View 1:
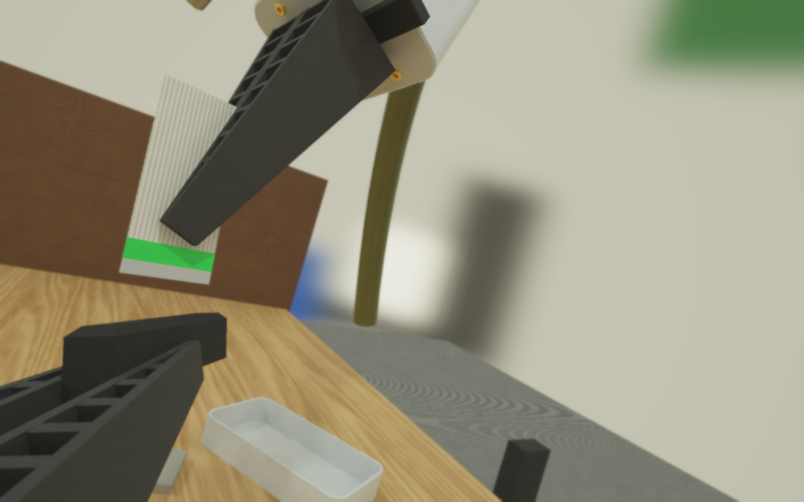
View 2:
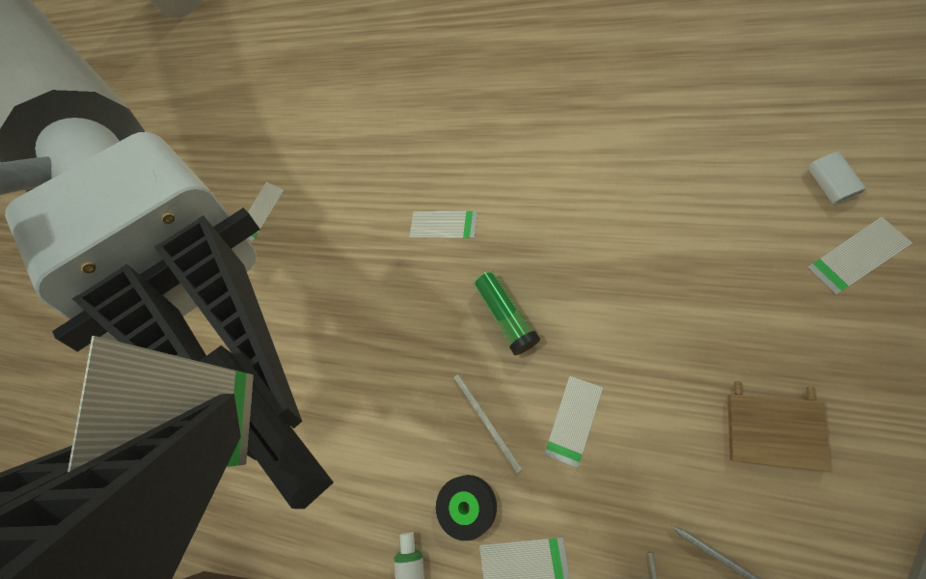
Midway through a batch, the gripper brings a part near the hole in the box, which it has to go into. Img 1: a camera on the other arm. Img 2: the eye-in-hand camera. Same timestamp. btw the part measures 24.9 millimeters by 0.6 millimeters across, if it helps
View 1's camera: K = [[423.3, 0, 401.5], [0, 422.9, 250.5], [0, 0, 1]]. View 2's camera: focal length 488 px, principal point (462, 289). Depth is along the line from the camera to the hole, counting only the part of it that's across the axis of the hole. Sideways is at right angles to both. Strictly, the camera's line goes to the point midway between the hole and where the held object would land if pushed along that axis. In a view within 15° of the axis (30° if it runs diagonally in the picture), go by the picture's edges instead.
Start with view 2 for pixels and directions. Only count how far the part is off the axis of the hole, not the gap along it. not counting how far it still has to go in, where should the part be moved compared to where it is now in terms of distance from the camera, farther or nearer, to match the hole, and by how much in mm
farther, 2.1 mm

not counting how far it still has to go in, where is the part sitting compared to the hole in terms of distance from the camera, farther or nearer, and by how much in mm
nearer, 2.1 mm

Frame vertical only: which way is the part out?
Toward the top

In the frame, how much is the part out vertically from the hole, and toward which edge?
1.9 mm, toward the top edge

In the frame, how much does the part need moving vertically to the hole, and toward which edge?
1.9 mm, toward the bottom edge

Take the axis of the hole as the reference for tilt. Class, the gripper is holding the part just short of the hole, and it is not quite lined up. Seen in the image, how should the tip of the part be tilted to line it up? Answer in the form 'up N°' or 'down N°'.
down 10°

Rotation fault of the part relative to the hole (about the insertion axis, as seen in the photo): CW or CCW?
CW

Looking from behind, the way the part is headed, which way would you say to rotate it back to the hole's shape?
Counterclockwise.

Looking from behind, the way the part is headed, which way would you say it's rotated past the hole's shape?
Clockwise.
